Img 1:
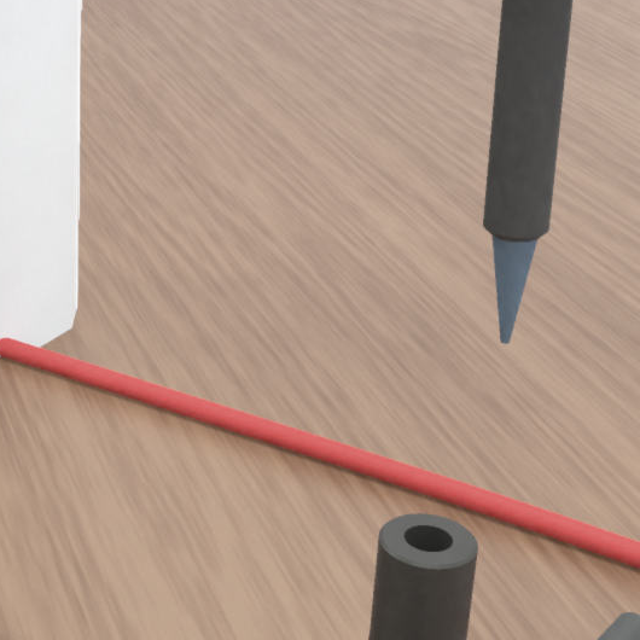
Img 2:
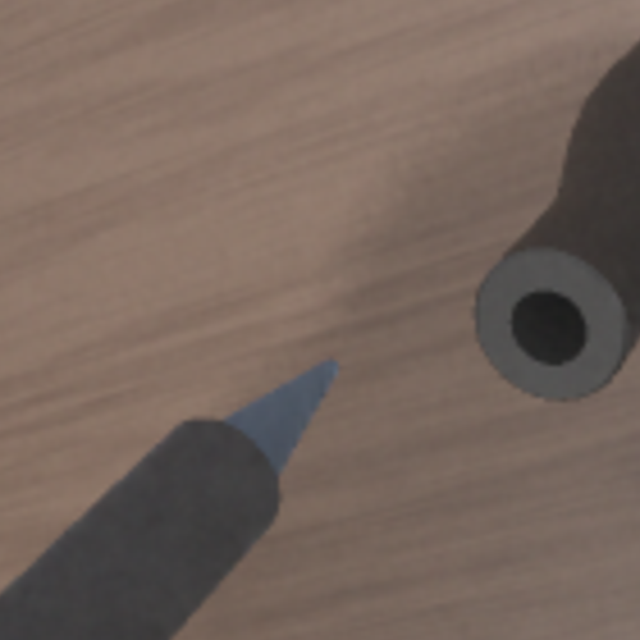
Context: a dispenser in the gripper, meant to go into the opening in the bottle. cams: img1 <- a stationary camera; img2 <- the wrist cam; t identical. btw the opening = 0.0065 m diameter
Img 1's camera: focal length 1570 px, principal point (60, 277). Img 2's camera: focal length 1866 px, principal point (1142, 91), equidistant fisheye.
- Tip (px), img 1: (504, 342)
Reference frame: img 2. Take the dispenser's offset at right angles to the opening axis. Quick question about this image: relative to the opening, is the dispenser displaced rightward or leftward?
It's displaced leftward.
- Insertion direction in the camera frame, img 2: [0.01, -0.27, 0.96]
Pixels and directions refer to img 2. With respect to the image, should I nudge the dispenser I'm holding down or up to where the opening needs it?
down
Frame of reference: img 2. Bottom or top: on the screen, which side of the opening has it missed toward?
top
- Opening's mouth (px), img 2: (548, 328)
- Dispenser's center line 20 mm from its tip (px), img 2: (191, 509)
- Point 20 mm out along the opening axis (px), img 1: (442, 409)
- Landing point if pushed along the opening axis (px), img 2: (468, 230)
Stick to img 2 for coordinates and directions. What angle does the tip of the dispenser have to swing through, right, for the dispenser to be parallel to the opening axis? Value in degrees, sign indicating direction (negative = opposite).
-2
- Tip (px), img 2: (331, 366)
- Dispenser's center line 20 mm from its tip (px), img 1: (518, 198)
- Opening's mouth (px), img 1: (428, 538)
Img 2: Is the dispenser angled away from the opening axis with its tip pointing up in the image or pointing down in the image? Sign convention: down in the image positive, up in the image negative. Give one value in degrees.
-1
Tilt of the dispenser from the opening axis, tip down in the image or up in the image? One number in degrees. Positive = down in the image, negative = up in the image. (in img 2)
-1
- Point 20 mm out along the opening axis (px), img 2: (465, 436)
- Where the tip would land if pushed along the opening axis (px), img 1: (482, 517)
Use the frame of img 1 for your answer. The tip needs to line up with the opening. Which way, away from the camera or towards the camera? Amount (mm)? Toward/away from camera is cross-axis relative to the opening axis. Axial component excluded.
7 mm towards
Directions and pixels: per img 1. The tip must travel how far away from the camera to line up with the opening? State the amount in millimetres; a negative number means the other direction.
-7
